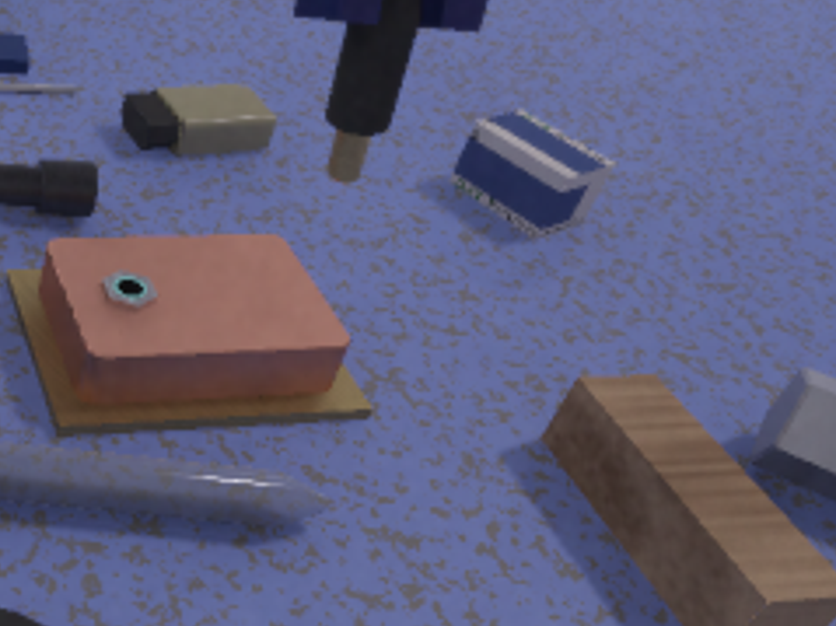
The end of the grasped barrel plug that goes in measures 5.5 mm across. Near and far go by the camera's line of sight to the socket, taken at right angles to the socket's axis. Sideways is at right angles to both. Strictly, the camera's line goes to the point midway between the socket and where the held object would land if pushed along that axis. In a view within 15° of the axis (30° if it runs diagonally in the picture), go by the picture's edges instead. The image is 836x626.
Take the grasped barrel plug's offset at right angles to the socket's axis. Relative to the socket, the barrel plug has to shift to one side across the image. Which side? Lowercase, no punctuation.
left
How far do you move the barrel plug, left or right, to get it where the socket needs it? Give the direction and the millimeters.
31.5 mm left
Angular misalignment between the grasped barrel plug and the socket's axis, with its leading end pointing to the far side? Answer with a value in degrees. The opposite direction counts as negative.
3.3
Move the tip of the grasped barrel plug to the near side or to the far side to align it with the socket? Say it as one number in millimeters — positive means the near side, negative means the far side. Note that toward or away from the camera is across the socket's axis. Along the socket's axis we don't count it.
-27.0
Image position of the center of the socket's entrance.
[130, 287]
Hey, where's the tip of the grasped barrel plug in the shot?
[342, 176]
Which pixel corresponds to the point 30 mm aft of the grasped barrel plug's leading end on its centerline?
[386, 8]
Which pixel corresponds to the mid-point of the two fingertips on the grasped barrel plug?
[384, 24]
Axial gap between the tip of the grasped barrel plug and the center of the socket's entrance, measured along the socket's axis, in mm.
54.1 mm
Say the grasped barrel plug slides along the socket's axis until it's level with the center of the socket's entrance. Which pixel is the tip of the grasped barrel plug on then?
[254, 409]
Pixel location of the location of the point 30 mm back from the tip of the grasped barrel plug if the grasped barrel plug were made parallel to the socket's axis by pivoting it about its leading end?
[405, 7]
